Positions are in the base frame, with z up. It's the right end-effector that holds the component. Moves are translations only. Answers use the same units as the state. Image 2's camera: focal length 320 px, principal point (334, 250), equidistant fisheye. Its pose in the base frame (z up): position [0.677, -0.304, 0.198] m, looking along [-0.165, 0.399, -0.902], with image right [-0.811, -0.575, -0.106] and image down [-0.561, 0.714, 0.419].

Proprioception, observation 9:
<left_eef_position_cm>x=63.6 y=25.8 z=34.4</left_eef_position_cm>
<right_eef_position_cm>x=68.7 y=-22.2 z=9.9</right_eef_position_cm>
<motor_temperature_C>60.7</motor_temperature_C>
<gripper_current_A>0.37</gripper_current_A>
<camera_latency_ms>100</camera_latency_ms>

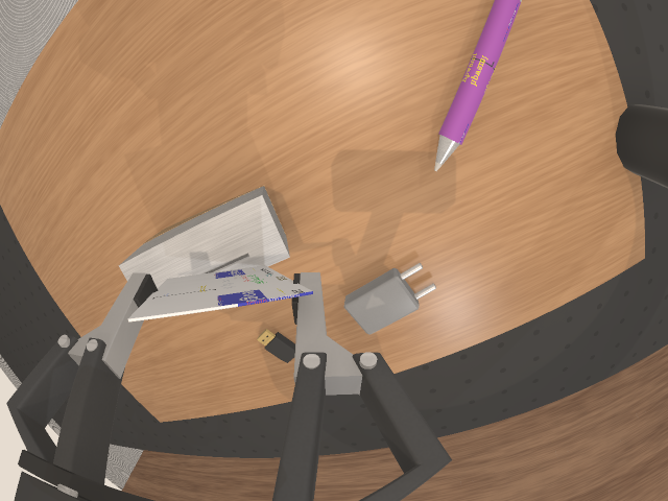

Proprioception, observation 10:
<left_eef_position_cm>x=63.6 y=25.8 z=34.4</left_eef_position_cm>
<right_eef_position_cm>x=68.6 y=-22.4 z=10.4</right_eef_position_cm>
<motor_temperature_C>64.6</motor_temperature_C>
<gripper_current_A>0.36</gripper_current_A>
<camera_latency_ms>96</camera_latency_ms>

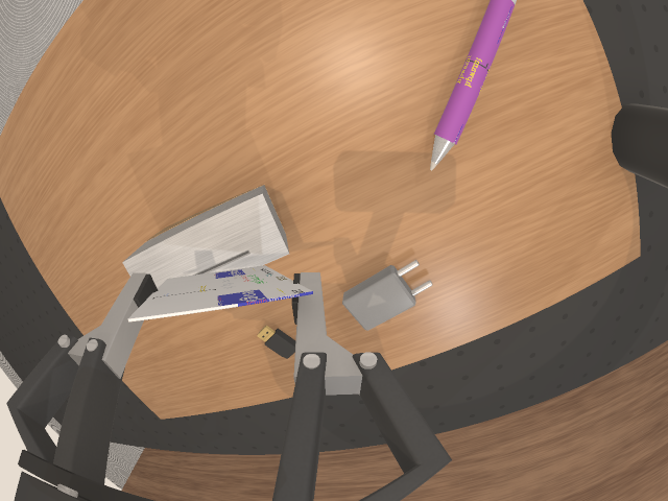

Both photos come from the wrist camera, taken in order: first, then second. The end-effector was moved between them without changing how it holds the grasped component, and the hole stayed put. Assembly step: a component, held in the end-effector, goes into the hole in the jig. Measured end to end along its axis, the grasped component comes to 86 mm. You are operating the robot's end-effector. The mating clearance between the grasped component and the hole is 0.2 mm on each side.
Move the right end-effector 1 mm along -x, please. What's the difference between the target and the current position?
x=-0.1 y=0.0 z=0.0
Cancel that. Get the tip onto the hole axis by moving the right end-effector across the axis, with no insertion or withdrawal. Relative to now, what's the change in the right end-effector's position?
x=0.4 y=0.7 z=0.3
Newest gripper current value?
0.36 A
